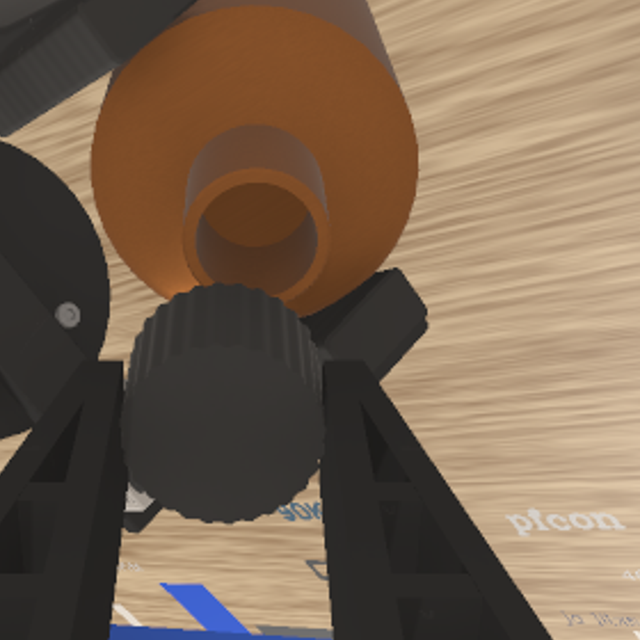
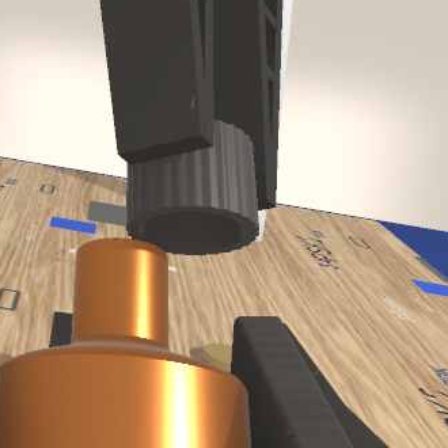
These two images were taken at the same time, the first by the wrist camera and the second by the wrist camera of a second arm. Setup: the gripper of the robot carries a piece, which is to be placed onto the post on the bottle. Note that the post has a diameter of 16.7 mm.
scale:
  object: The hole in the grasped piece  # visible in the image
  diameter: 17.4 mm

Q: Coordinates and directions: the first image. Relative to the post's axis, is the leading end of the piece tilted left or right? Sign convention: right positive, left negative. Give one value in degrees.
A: 0

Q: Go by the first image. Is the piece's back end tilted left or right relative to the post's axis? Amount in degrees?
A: 0°

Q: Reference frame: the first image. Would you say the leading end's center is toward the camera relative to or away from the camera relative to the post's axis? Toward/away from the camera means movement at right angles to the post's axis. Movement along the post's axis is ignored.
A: away

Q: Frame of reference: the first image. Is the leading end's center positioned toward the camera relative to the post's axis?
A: no

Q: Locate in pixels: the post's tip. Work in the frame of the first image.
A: (256, 241)

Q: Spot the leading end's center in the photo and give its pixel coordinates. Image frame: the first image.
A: (224, 369)

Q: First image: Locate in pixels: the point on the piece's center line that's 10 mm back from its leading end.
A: (223, 410)

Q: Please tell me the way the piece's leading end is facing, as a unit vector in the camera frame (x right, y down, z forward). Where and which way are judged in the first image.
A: [0.00, -0.51, 0.86]

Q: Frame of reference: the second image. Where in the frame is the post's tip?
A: (121, 254)

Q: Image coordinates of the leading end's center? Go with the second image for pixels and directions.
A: (191, 232)

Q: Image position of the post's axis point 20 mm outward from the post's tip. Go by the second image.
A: (123, 156)

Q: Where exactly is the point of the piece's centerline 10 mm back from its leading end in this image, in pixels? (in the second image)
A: (190, 178)

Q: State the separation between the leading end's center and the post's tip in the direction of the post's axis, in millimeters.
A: 0.4

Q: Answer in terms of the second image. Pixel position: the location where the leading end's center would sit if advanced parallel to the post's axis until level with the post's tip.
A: (191, 234)

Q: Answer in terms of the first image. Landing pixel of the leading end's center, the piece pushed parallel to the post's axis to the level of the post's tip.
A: (224, 368)

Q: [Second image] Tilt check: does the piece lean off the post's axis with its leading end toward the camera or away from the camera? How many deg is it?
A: 0°

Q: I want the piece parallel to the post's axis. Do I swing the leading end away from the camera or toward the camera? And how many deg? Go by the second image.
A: 0°
